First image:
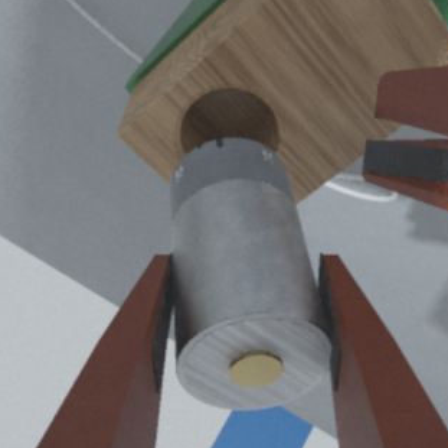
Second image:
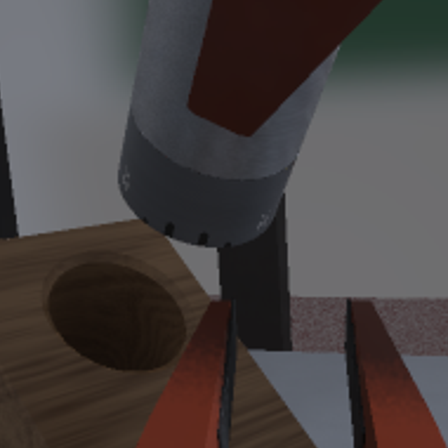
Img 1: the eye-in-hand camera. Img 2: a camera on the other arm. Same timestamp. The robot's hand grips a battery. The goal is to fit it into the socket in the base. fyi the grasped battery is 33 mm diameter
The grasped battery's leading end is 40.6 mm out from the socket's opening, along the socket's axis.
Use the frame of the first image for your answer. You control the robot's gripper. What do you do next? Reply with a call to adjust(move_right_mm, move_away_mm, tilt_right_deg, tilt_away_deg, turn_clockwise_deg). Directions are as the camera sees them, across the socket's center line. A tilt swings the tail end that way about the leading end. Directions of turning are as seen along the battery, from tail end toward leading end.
adjust(0.1, 3.5, -5, -9, 0)
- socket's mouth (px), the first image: (230, 140)
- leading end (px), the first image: (229, 188)
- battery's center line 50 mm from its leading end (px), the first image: (249, 326)
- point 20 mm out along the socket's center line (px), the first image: (230, 167)
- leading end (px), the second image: (198, 189)
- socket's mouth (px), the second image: (122, 309)
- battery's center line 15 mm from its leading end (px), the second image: (214, 132)
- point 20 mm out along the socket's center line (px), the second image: (149, 251)
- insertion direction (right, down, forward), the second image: [-0.44, 0.62, 0.65]
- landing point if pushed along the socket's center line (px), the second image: (136, 314)
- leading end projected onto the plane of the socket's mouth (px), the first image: (229, 129)

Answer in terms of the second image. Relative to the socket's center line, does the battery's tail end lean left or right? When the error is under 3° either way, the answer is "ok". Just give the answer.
left

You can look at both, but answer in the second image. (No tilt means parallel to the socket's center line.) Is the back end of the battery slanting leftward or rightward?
It slants leftward.
